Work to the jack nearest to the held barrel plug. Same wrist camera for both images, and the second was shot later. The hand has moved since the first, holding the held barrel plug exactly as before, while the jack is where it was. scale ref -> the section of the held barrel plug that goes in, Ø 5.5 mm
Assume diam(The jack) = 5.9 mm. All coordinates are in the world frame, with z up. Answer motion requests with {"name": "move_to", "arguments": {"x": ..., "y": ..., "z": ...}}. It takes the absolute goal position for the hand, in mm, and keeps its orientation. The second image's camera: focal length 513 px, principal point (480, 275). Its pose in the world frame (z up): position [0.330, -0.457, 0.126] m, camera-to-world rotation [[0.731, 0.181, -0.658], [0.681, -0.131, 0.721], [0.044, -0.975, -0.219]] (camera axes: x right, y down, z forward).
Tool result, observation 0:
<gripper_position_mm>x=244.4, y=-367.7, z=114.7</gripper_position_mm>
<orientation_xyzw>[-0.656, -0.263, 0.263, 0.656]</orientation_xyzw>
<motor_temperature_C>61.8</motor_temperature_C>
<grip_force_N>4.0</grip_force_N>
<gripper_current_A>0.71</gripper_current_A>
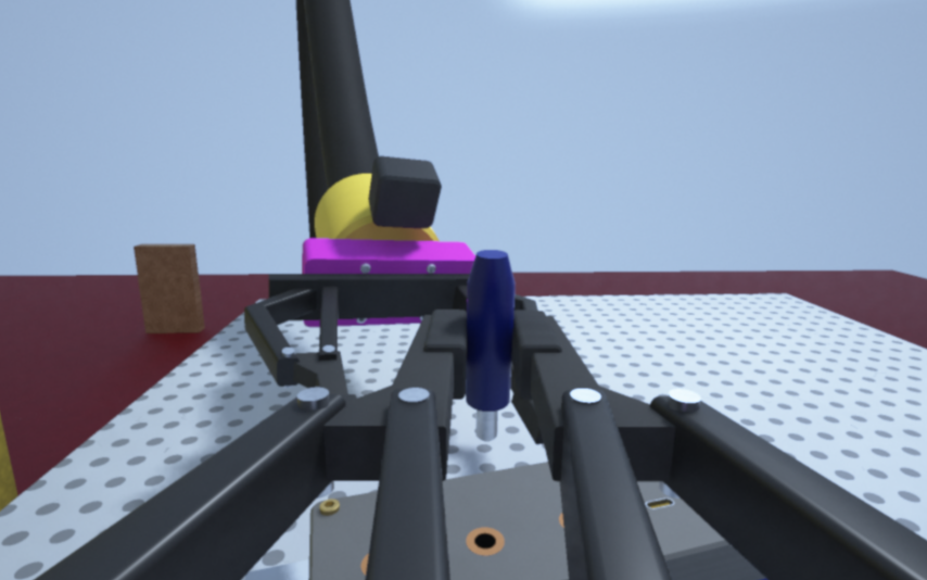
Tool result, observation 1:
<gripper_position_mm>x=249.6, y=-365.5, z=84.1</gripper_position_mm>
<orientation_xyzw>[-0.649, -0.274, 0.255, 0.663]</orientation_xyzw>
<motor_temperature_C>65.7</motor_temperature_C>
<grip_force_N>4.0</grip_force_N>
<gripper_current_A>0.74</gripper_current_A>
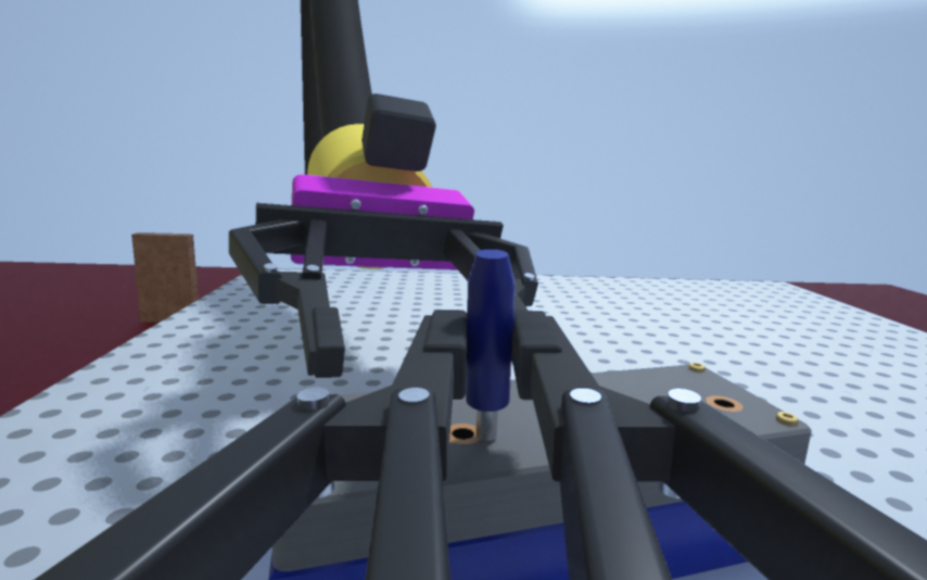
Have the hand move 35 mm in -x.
{"name": "move_to", "arguments": {"x": 214.6, "y": -365.5, "z": 84.1}}
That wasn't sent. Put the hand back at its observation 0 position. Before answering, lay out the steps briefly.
Now at x=249.6, y=-365.5, z=84.1
Move by x=-5.2, y=-2.2, z=30.6
x: 249.6 - 5.2 = 244.4
y: -365.5 - 2.2 = -367.7
z: 84.1 + 30.6 = 114.7
So: {"name": "move_to", "arguments": {"x": 244.4, "y": -367.7, "z": 114.7}}
